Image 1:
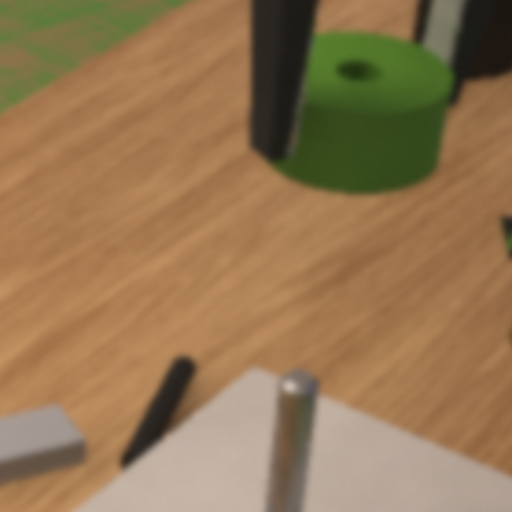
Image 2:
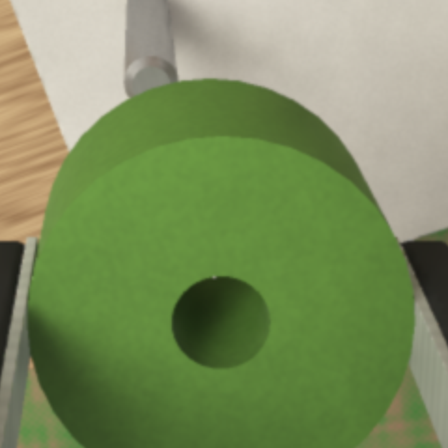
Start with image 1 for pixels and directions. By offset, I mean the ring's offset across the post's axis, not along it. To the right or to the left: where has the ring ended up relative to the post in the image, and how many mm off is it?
To the right, 4.1 mm
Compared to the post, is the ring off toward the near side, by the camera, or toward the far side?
Toward the far side, 3.5 mm.
